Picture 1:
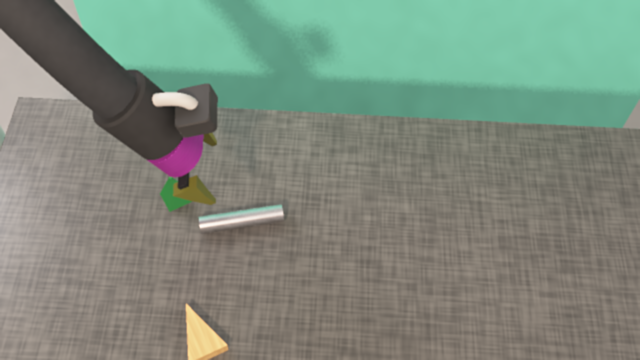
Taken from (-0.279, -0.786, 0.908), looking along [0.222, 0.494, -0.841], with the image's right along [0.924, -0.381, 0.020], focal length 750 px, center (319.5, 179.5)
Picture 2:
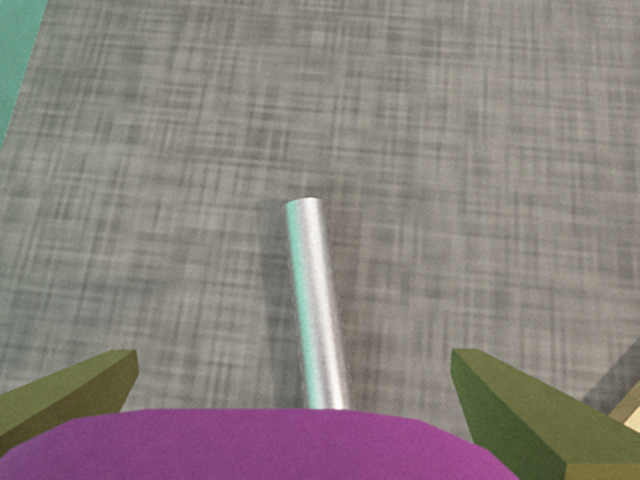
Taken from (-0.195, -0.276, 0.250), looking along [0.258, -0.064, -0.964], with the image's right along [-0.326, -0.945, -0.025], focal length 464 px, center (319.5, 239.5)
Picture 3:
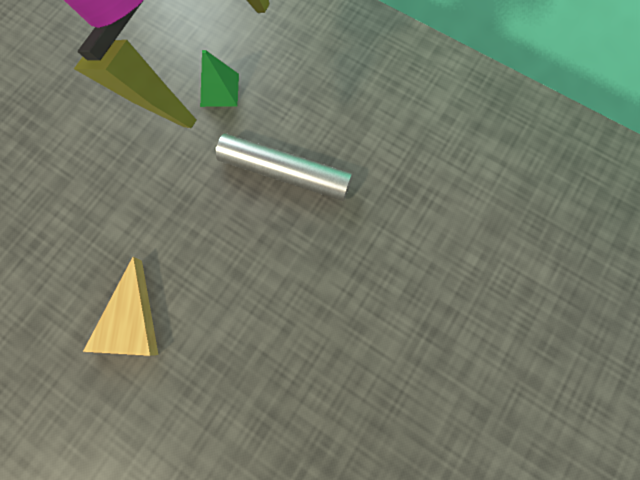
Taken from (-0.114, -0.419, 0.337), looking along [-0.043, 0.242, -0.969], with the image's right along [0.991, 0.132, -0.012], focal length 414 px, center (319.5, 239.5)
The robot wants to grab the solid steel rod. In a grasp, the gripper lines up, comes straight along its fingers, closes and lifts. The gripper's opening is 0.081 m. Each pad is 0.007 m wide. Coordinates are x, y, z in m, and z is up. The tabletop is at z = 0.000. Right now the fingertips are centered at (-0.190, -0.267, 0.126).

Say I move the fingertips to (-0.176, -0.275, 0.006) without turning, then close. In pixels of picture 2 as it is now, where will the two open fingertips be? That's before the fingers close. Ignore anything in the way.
(239, 332) and (396, 332)

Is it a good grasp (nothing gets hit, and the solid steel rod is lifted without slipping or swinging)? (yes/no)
yes

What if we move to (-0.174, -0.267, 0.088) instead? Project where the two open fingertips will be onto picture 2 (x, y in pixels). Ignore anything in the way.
(170, 315) and (404, 313)

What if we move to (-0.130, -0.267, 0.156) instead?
(27, 103) and (376, 98)

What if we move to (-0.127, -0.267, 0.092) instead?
(136, 192) and (357, 189)

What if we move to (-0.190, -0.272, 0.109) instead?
(177, 356) and (451, 355)

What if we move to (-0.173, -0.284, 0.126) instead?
(183, 277) and (483, 275)

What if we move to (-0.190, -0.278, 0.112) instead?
(193, 349) and (474, 348)

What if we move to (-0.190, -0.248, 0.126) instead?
(66, 385) and (381, 385)
